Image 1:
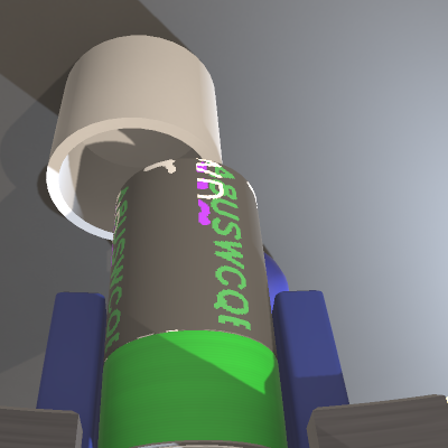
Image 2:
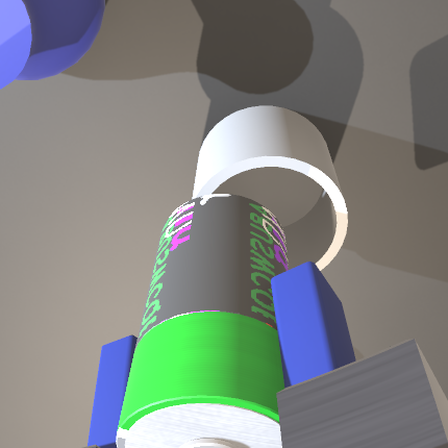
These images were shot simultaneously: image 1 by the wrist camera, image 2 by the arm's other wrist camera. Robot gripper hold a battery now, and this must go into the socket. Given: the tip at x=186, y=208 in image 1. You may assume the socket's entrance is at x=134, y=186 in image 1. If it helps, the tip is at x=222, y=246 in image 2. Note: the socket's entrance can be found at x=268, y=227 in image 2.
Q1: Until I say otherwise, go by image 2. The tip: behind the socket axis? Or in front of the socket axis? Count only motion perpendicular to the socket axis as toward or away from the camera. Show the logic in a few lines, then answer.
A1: Image 2: tip at x=222, y=246, socket at x=268, y=227
Image 1: tip at x=186, y=208, socket at x=134, y=186
Let g be the gap along the axis, d the offset away from image 2's camera, and s the offset to the right in image 2
s ≈ -9.5 mm
In image 2 it looks 3.3 mm out along the axis: 0.56 g + 0.83 d + 0.06 s = 3.3
In image 1 it looks 3.4 mm out along the axis: 0.71 g - 0.64 d - 0.29 s = 3.4
Solving: g = 3.2 mm, d = 2.5 mm
Final answer: Behind
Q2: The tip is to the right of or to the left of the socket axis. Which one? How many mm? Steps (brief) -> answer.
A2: Tip at x=222, y=246, socket at x=268, y=227
Gap along the axis ≈ 3.2 mm
Pushed straight in, it lands at x=223, y=238
Its miss has a component of 45.6 px to the left
Scale that way ≈ 4.79 px/mm
Offset = 45.6 / 4.79 = 9.5 mm
Final answer: 9.5 mm left
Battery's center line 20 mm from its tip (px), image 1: x=188, y=297
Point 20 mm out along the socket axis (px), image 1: x=130, y=273
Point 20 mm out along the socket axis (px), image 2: x=272, y=289
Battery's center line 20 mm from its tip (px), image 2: x=218, y=312
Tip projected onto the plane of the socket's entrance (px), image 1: x=185, y=195
